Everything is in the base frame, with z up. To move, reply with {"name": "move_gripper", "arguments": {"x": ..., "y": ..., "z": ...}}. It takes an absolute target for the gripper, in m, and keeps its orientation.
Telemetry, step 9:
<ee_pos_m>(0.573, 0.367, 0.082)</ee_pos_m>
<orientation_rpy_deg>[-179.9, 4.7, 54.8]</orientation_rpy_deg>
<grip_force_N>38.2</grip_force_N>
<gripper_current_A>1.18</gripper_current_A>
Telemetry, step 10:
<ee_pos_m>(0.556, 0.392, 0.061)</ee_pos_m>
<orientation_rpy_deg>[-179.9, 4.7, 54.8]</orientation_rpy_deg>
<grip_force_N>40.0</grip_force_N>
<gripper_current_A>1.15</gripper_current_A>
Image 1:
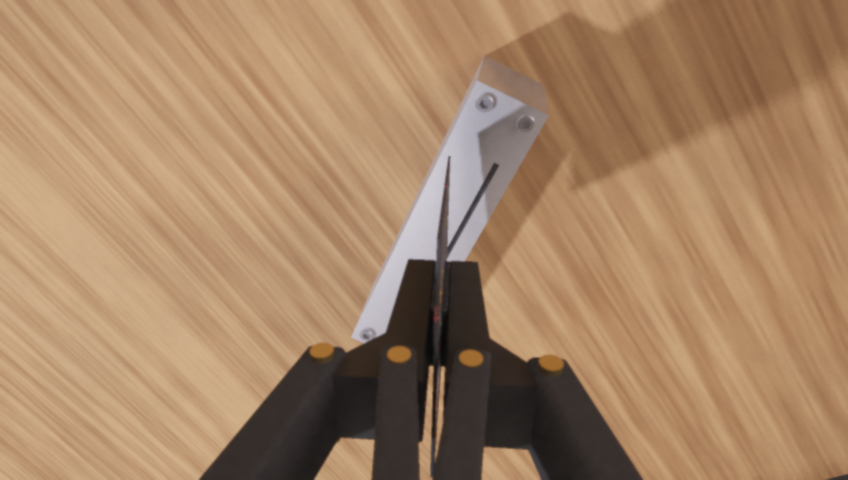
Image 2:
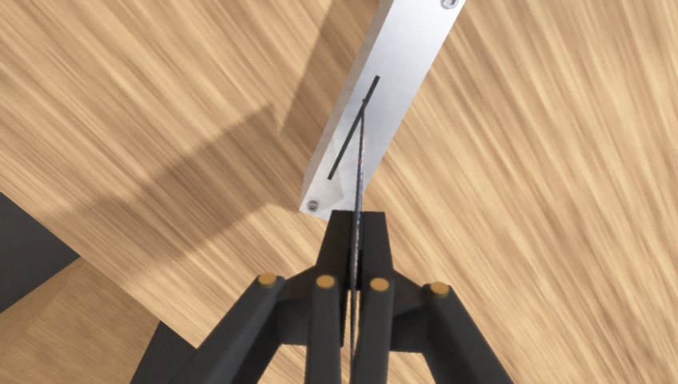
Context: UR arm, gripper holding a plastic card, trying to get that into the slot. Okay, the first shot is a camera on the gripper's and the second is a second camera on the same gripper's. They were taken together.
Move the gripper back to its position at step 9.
{"name": "move_gripper", "arguments": {"x": 0.573, "y": 0.367, "z": 0.082}}
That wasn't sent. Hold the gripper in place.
{"name": "move_gripper", "arguments": {"x": 0.556, "y": 0.392, "z": 0.061}}
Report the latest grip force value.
40.0 N
